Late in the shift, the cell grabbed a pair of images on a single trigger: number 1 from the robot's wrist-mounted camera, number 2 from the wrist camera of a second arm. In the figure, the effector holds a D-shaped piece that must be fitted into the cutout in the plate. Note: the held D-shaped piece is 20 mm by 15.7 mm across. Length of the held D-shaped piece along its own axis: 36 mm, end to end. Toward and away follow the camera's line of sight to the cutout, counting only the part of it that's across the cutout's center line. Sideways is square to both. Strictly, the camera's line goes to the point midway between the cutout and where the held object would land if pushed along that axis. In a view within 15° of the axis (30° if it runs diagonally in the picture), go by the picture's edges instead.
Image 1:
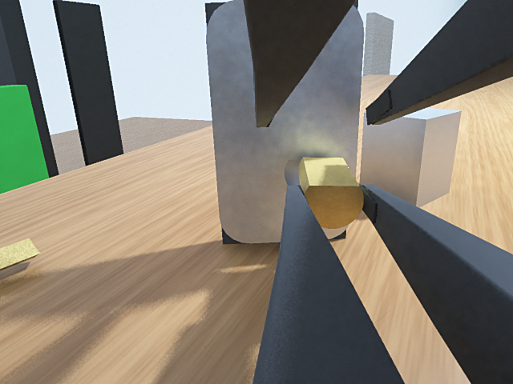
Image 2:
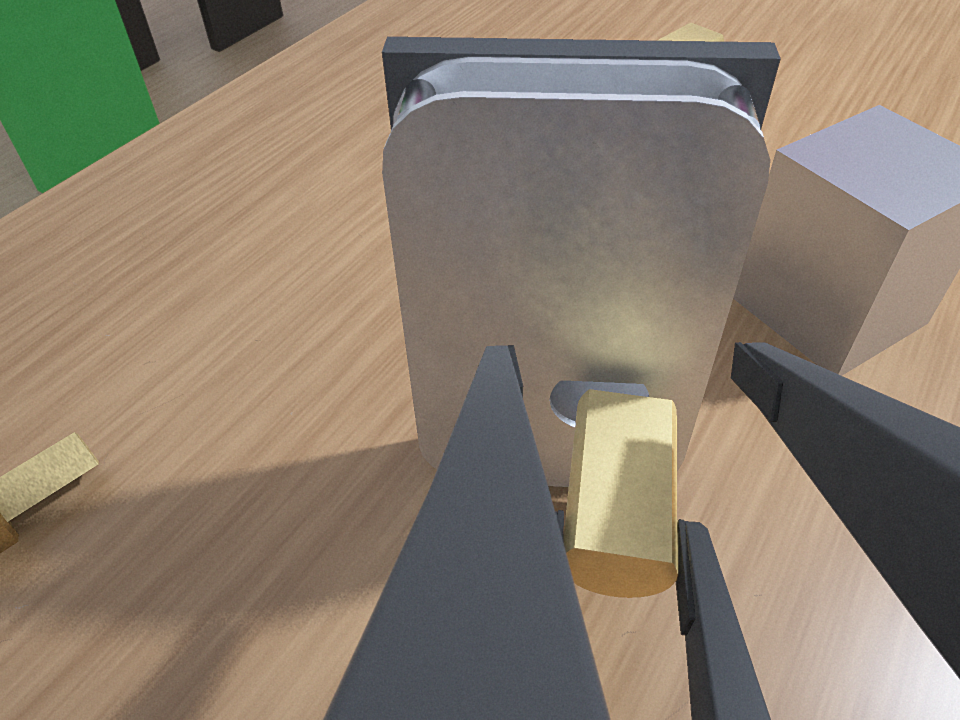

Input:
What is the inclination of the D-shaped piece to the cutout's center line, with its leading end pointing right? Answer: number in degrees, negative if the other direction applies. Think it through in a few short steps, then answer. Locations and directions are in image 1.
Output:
Leading end at (322, 170)
30 mm back along its center line: (331, 196)
If it were straight, that would be at (338, 195)
The difference has a component of 6.7 px left
At about 2.92 px/mm, that's 6.7 / 2.92 = 2.3 mm
Its back end leans asin(2.3 / 30) = 4° that way, so its leading end points right
Final answer: 4
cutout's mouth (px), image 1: (308, 172)
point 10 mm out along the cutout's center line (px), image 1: (311, 179)
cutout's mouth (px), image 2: (599, 401)
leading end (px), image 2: (626, 412)
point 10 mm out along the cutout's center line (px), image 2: (600, 439)
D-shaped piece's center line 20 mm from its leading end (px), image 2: (621, 495)
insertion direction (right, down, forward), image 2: [0.08, -0.74, 0.67]
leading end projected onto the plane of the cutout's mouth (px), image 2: (625, 396)
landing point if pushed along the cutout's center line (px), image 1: (320, 167)
